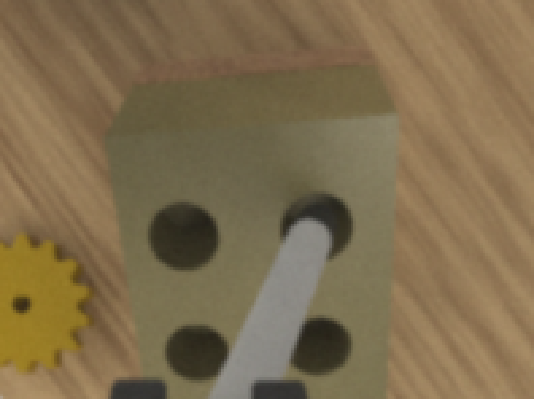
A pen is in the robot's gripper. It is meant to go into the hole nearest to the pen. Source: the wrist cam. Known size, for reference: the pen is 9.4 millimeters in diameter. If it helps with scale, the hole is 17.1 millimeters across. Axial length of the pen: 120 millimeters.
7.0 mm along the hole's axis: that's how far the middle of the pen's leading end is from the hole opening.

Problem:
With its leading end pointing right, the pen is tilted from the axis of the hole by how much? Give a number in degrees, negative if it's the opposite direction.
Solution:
11
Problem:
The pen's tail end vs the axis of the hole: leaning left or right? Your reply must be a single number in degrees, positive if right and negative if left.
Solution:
-11
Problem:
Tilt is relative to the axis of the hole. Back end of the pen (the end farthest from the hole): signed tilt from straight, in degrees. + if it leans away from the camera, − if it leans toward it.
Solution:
-2°
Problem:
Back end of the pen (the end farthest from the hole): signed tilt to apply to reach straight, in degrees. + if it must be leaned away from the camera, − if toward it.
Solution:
2°
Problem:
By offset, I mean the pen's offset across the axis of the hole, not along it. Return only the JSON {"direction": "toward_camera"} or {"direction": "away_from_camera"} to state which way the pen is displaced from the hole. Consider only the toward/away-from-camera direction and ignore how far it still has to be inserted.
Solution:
{"direction": "toward_camera"}
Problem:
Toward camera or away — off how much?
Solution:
4.4 mm toward the camera.
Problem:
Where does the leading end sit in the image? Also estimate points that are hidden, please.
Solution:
(317, 221)
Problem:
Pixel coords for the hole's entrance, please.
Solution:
(316, 228)
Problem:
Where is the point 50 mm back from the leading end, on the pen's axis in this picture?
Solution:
(275, 321)
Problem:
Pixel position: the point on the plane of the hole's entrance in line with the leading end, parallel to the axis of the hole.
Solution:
(315, 210)
